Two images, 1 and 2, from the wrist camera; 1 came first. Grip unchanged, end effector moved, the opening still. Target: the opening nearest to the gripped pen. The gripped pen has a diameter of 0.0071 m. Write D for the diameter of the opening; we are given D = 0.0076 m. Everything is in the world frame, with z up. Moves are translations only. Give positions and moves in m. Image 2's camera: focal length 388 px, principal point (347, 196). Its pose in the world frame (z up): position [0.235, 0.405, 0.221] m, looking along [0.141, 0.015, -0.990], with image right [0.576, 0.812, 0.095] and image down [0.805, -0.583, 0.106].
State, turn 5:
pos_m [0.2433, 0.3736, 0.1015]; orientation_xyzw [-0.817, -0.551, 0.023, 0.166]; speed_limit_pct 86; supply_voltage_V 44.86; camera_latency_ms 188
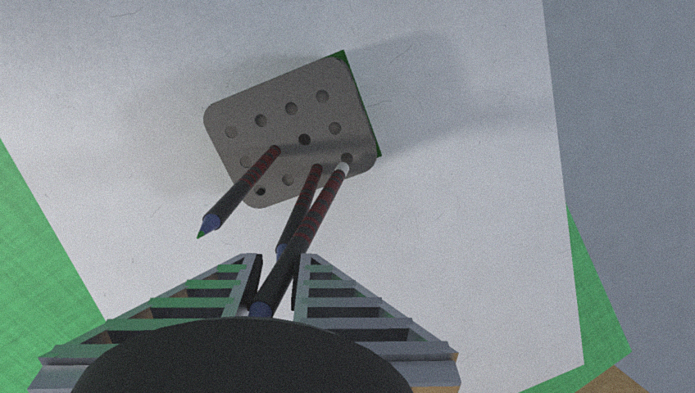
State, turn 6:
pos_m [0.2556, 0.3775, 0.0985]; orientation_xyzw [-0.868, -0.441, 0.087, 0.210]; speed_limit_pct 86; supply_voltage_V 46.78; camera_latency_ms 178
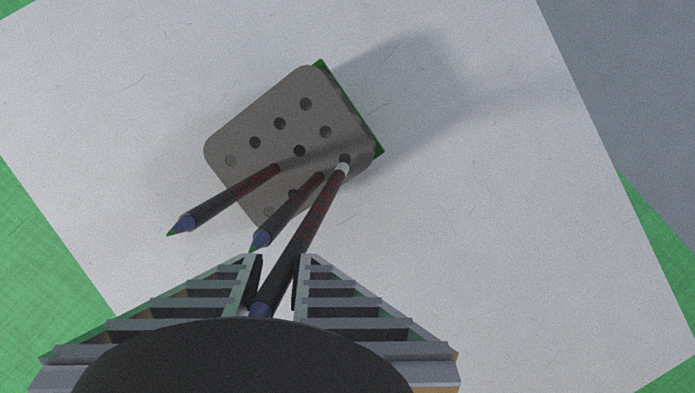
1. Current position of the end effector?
[0.2556, 0.3775, 0.0985]
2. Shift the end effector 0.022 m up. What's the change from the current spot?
[0.0000, 0.0000, 0.0220]
